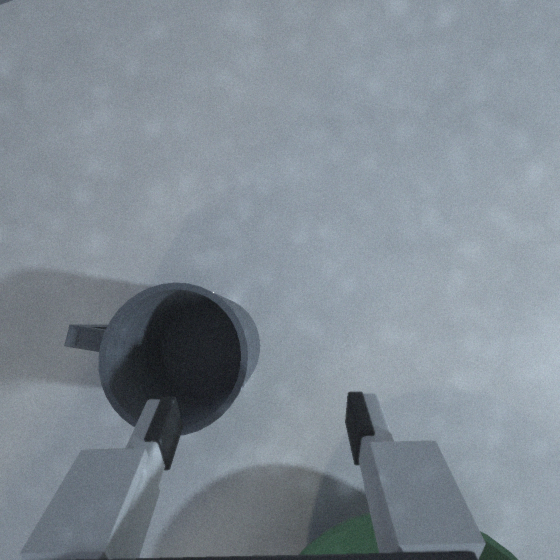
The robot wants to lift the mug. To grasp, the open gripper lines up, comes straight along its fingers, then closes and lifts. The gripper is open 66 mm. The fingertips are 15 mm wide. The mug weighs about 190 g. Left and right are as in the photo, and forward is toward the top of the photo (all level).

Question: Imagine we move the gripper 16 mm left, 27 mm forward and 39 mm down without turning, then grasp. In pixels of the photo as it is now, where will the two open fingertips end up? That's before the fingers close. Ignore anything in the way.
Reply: [176, 338] and [300, 334]

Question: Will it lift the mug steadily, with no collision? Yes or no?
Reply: Yes

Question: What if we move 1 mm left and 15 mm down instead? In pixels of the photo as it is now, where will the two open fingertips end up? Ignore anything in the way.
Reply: [188, 402] and [336, 398]

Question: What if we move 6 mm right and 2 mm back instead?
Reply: [194, 416] and [360, 411]

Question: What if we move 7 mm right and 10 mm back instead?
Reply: [197, 438] and [365, 434]

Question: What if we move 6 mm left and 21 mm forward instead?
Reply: [168, 358] and [330, 353]
